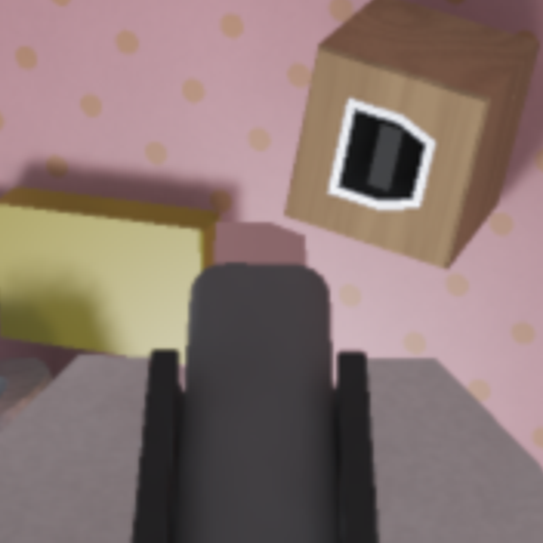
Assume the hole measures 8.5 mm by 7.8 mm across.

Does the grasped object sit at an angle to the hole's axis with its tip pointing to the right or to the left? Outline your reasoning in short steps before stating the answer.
Tip at (261, 264)
30 mm back along its center line: (258, 464)
If it were straight, that would be at (114, 414)
The difference has a component of 133.1 px to the right
At about 13.23 px/mm, that's 133.1 / 13.23 = 10.1 mm
Its tail end leans asin(10.1 / 30) = 20° that way, so its tip points to the left
=> Left

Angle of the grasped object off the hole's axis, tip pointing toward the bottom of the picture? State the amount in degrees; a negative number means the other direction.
-6

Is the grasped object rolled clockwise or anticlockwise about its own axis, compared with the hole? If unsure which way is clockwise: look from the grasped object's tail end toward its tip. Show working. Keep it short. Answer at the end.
Across its tip, its midline runs from (216, 263) to (305, 264)
Matched to the hole, that would run from (217, 257) to (304, 271)
So it's rolled about 10° anticlockwise
=> Anticlockwise

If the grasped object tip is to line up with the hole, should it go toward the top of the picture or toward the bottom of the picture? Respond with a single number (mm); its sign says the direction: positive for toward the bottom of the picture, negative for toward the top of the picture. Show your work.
Tip at (261, 264), hole at (382, 160)
Gap along the axis ≈ 36.0 mm
Pushed straight in, it lands at (390, 131)
Its miss has a component of 29.4 px toward the top of the picture
Scale that way ≈ 9.97 px/mm
Offset = 29.4 / 9.97 = 2.9 mm
=> 2.9
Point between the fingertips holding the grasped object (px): (258, 450)
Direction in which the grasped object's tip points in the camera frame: [-0.02, -0.57, 0.82]
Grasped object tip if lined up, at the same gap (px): (253, 296)
